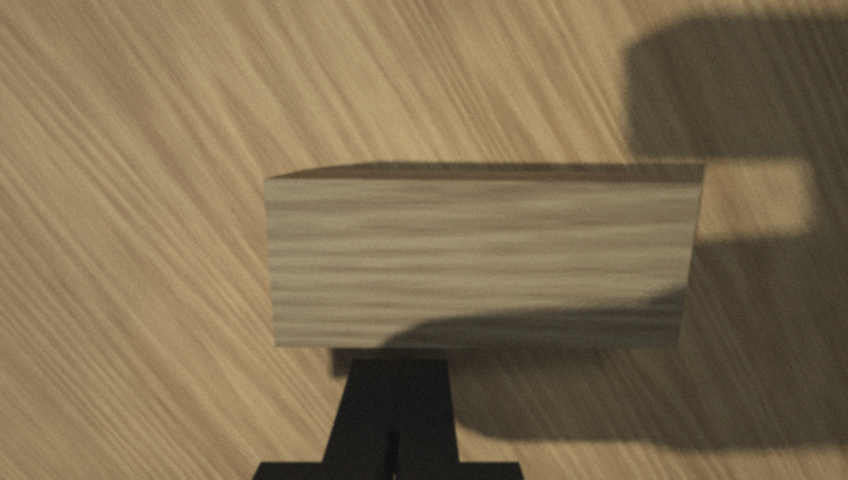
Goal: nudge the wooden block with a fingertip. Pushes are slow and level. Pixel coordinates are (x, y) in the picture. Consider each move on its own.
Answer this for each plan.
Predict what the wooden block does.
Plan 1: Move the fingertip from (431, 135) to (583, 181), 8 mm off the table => It slides, and turns clockwise by about 5° (seen from above).
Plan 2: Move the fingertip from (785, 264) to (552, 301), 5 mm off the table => It slides, and turns clockwise by about 10° (seen from above).
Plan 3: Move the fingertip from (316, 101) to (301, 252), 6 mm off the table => It slides, and turns counterclockwise by about 30° (seen from above).
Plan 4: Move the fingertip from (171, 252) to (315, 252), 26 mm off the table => It slides along with almost no turn.
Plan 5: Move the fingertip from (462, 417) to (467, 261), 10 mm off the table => It slides along with almost no turn.
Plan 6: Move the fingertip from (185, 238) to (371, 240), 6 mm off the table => It slides along with almost no turn.
